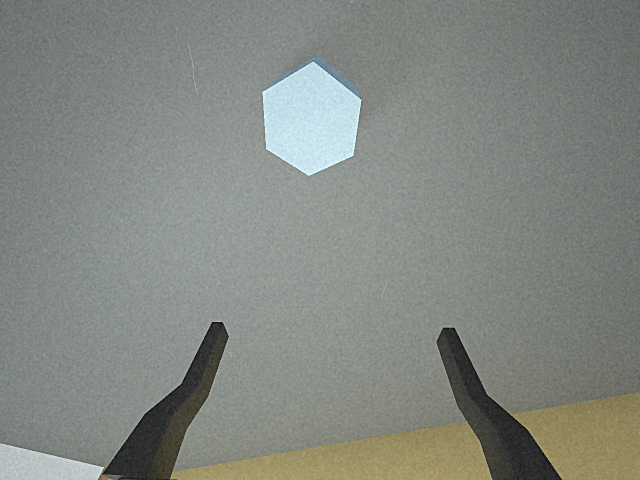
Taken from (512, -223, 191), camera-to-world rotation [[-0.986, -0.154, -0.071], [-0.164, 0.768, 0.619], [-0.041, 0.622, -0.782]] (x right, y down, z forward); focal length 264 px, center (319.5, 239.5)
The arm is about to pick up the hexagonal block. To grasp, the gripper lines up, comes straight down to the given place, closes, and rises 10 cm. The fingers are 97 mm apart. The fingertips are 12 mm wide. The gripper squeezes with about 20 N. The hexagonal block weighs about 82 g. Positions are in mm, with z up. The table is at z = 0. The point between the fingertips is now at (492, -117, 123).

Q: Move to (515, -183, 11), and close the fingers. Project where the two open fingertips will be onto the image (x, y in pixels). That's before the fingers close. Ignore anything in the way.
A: (240, 109) and (395, 107)

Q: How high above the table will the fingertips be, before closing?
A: 11 mm

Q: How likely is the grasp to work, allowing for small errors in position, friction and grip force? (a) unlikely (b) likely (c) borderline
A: b
